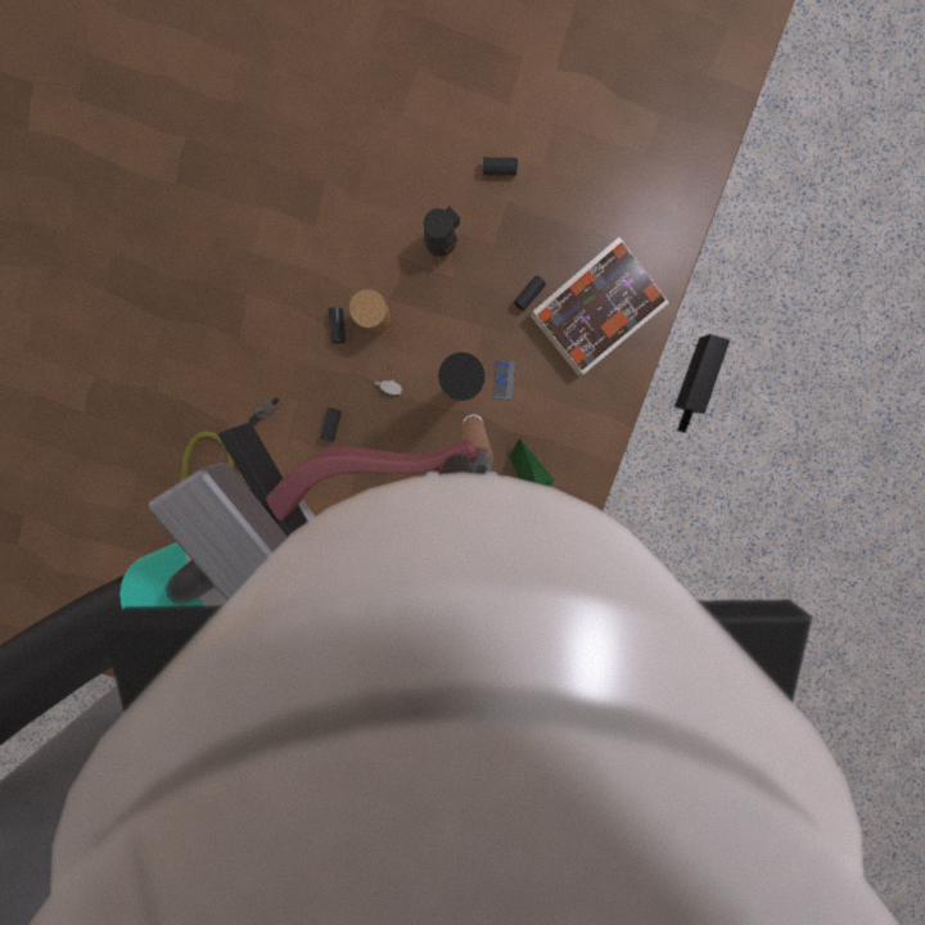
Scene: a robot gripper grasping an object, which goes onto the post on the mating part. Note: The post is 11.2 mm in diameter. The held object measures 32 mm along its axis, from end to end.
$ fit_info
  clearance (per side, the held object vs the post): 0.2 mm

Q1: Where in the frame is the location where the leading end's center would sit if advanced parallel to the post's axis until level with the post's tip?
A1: (457, 468)
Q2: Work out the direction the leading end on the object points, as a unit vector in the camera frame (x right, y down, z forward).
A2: [-0.10, -0.26, 0.96]
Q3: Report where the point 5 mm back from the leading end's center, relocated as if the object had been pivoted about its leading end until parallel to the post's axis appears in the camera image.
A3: (457, 471)
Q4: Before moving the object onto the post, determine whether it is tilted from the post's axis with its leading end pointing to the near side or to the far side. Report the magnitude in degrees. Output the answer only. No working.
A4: near side, 1°
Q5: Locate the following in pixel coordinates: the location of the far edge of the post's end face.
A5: (481, 479)
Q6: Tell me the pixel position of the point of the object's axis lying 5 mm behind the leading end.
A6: (458, 472)
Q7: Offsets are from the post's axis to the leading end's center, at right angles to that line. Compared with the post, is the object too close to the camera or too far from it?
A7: Too close
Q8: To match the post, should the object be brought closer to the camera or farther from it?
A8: Farther
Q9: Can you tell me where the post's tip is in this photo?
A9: (480, 470)
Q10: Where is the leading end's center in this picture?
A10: (457, 468)
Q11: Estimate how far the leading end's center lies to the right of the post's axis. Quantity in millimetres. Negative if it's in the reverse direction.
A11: -10
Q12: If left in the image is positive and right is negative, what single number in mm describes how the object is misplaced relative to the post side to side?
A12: +10 mm
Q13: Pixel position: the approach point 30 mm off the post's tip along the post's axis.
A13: (483, 491)
